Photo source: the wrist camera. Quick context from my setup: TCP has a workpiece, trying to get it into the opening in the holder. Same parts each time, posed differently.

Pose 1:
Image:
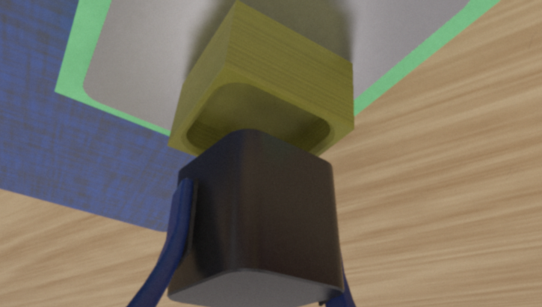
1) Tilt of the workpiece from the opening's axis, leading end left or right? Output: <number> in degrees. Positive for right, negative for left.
-6

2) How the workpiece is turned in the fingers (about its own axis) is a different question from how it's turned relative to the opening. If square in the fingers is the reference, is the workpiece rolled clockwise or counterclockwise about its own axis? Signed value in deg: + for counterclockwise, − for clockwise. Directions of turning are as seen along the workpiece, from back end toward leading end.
-11

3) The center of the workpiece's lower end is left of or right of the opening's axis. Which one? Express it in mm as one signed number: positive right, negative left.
1.0

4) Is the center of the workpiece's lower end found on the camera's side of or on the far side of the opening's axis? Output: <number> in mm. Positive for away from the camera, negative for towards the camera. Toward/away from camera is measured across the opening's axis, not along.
-2.0

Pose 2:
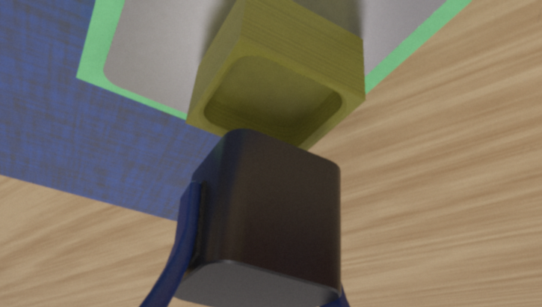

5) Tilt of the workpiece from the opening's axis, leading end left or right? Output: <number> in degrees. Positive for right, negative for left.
0

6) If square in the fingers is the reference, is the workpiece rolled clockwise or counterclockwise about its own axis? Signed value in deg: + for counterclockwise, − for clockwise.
0

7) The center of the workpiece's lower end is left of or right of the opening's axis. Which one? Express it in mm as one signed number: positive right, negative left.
0.0

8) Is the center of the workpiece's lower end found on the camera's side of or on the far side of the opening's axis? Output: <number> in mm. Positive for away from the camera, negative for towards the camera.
0.0

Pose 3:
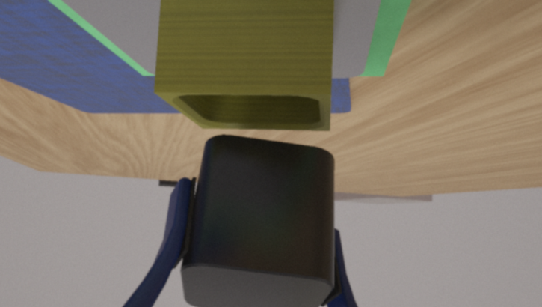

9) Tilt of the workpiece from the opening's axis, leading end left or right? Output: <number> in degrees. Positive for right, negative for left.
3

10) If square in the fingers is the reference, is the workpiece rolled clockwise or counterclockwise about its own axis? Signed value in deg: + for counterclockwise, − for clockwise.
22

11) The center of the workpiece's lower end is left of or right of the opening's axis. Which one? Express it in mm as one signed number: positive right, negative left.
4.5

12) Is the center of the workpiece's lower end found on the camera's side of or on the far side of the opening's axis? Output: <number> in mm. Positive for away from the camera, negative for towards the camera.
7.0

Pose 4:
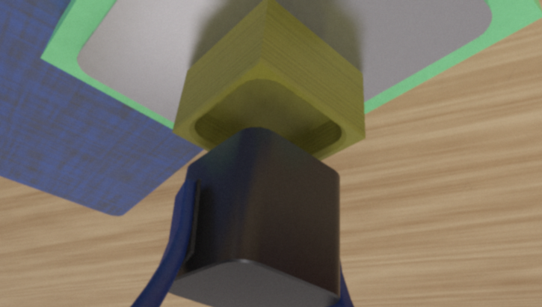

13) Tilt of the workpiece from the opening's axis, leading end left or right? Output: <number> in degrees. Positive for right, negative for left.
0

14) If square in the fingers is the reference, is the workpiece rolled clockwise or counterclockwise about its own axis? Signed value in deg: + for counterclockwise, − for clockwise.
-13

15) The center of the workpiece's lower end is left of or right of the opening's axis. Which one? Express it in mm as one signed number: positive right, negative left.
0.0

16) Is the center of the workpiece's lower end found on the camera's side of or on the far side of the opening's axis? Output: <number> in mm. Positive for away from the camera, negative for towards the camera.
0.0

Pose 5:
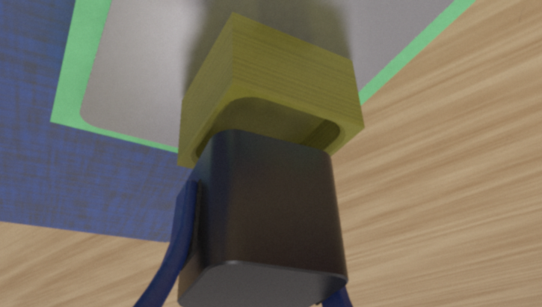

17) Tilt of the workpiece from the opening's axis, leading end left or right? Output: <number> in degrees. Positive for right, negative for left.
0

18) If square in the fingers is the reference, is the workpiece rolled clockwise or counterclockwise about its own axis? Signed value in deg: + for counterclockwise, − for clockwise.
4

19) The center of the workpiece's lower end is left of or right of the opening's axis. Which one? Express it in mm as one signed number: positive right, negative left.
-3.9

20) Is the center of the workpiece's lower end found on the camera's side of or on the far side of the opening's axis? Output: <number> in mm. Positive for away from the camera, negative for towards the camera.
-2.1

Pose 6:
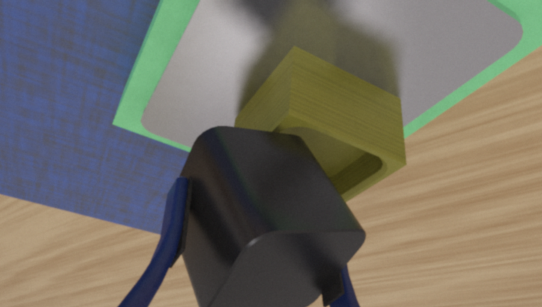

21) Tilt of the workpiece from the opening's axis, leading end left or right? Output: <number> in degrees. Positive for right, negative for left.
-27

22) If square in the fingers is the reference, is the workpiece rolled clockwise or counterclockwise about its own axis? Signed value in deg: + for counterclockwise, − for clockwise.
4

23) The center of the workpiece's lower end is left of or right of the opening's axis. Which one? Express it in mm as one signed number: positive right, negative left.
-25.9

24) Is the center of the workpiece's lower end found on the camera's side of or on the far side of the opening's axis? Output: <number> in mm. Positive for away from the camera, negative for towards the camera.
-13.7

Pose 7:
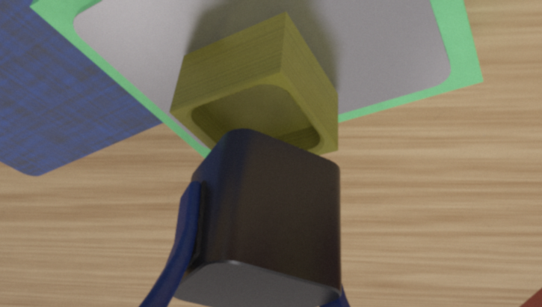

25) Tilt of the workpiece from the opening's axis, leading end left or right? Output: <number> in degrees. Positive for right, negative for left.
0

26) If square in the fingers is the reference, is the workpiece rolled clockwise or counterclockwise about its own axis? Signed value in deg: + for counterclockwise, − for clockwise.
0

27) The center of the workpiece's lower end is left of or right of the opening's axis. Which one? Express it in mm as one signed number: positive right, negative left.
4.2

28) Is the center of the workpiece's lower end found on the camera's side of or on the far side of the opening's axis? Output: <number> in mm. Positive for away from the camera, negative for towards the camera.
-14.1
